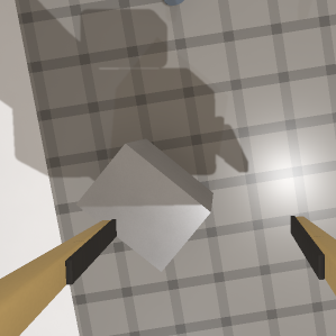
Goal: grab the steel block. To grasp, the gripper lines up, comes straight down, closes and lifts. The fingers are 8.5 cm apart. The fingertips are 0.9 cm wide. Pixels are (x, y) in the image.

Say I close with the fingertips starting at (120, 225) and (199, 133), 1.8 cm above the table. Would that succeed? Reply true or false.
true
